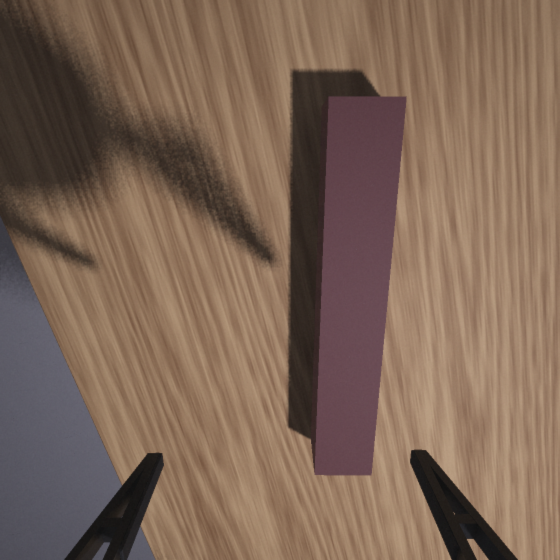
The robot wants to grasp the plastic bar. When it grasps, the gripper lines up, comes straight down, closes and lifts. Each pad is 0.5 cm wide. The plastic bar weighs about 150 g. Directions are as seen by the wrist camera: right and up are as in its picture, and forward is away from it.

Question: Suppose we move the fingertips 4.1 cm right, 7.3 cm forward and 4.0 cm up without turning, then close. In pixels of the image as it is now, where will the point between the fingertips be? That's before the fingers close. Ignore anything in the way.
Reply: (363, 314)

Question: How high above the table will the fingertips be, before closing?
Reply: 1.2 cm

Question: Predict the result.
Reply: It's held firmly, and lifts cleanly.

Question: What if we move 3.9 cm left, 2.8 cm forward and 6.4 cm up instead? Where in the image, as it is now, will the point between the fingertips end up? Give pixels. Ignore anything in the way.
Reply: (188, 266)

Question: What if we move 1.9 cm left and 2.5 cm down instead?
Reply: (228, 533)

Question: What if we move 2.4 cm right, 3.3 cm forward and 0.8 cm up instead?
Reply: (342, 400)

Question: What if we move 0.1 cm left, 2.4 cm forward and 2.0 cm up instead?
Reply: (283, 377)
